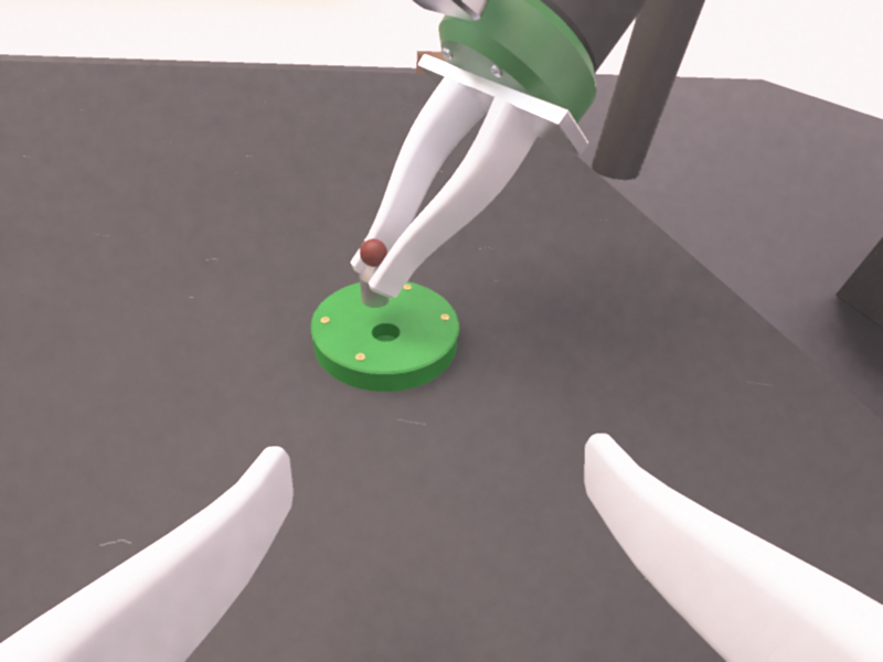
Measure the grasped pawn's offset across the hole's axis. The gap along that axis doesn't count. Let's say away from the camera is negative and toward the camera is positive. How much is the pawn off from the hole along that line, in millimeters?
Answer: -9 mm
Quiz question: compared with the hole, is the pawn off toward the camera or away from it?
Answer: Away from it
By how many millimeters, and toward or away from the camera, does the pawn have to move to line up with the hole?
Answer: 9 mm toward the camera.
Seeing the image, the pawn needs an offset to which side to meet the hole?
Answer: The right
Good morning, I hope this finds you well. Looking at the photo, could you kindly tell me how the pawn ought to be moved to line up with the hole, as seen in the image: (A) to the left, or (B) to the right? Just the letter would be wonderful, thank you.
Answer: B
